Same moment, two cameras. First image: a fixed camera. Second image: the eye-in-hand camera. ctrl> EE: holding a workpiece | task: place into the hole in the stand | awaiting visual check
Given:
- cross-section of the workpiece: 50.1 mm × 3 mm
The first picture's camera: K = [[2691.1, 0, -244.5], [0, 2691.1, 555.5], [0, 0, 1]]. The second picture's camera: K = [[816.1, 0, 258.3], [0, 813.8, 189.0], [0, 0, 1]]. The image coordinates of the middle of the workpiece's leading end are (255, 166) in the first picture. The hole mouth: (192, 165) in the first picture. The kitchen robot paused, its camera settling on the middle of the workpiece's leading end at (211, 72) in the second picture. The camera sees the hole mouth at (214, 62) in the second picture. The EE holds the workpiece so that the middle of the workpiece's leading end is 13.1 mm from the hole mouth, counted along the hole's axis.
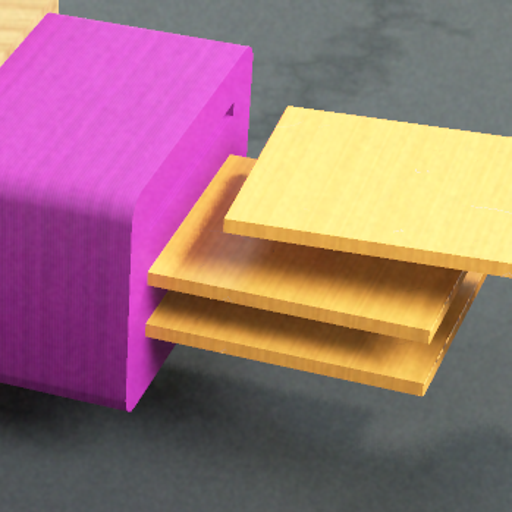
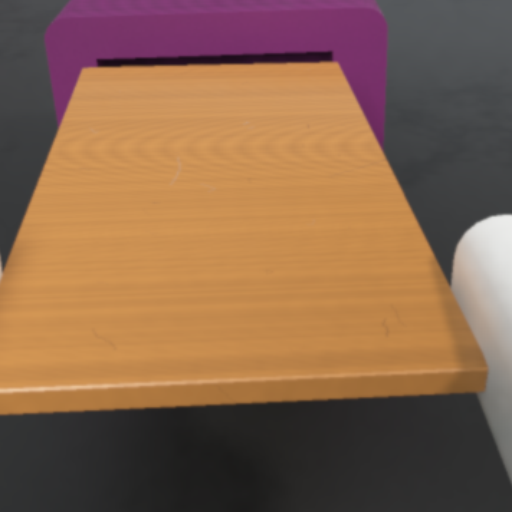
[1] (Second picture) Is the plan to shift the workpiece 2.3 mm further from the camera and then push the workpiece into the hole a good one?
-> Not yet. Swing the workpiece's back end 4° to the left, pivoting on its leading end. Then make that move, and slide it straight in.
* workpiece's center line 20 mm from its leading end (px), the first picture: (355, 181)
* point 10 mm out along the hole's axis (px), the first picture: (240, 174)
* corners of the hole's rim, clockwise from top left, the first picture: (233, 101), (233, 116), (149, 233), (149, 218)
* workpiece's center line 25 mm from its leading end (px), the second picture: (214, 119)
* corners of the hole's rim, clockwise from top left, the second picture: (96, 59), (333, 51), (333, 66), (98, 74)
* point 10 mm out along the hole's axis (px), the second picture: (212, 78)
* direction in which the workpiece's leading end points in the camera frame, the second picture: [-0.07, -0.45, 0.89]
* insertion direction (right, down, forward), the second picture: [0.00, -0.46, 0.89]
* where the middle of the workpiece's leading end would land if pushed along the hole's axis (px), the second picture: (214, 51)
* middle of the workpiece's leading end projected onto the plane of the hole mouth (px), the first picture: (193, 155)
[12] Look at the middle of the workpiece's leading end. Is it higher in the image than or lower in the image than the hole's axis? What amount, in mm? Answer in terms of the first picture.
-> 2.1 mm higher
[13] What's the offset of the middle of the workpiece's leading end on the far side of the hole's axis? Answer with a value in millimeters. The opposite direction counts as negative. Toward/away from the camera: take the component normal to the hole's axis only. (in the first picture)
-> -1.1
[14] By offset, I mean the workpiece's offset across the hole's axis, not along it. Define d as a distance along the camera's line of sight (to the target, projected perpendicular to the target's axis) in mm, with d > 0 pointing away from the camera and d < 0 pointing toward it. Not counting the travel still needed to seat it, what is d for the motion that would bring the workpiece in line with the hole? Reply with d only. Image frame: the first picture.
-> 1.1
